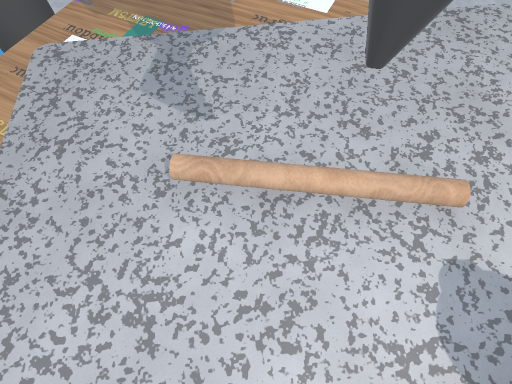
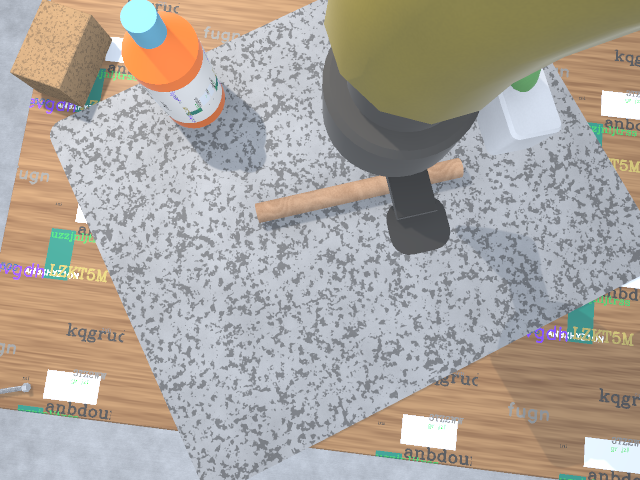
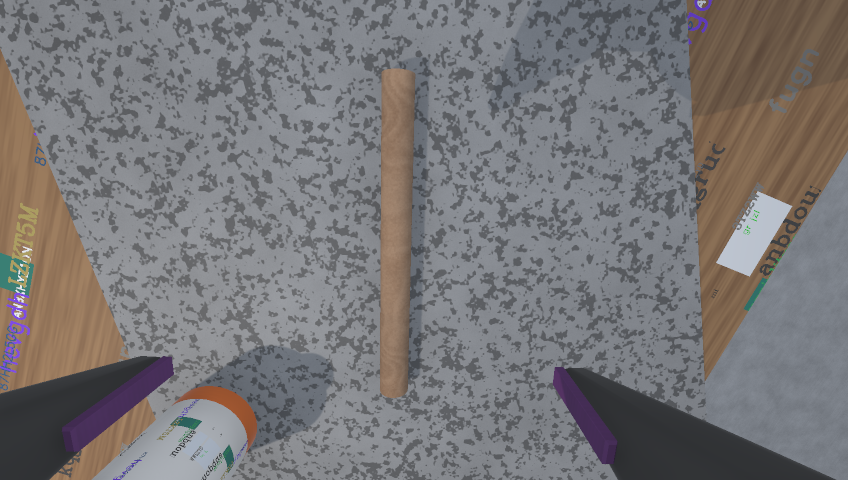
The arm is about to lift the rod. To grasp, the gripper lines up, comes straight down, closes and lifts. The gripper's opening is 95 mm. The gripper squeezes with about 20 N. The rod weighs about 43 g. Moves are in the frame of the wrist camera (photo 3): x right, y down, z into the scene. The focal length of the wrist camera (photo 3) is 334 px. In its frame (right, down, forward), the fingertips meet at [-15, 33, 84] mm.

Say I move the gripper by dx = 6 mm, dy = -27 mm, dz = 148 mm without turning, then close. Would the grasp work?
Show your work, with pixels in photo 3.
Open fingertips: [342, 245] and [479, 250]
Their height above the table: 5 mm
Way in: clear.
The fingers overlap it by 15 mm from their tips.
Width at the pads: 20 mm
Once gripped, the pads press on it head-on.
Weight: about 43 g
Center of mass: [395, 246], 2 mm horizontally from the middle of where it's gripped
The pads can hold that.
Answer: Yes.
